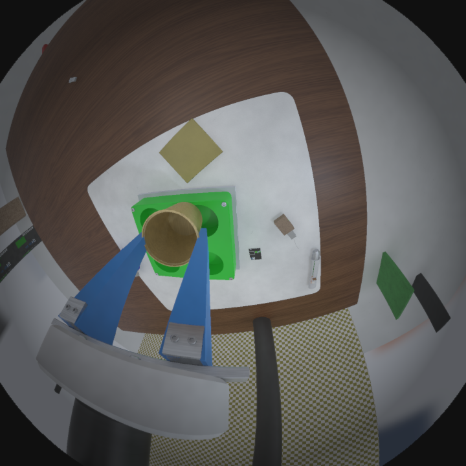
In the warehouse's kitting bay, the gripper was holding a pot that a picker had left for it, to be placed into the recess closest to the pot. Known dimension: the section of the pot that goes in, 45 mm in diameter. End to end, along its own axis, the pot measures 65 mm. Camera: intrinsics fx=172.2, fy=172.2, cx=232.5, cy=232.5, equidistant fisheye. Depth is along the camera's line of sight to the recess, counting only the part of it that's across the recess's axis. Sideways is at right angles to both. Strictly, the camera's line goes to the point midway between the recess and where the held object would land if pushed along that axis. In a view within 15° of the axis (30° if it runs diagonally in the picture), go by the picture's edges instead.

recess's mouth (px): (200, 222)
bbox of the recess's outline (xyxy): [183, 205, 218, 237]
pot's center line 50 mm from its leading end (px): (173, 234)
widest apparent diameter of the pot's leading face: 35 px
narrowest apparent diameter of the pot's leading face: 33 px
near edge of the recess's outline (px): (209, 208)
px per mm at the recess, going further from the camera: 0.7
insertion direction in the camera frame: [0.09, -0.52, 0.85]
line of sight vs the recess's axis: 32°
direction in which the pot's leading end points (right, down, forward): [-0.04, -0.36, 0.93]
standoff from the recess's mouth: 5 mm
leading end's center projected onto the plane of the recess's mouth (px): (186, 217)
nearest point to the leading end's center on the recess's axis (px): (199, 223)
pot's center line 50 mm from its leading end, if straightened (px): (169, 241)
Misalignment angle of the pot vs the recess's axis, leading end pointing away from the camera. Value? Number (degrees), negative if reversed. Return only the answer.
12
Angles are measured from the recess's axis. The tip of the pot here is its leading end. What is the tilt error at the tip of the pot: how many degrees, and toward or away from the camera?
12° away from the camera
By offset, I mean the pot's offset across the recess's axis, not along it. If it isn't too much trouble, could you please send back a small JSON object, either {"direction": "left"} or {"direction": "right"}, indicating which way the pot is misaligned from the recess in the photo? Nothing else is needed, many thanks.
{"direction": "left"}
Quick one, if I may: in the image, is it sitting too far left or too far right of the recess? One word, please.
left
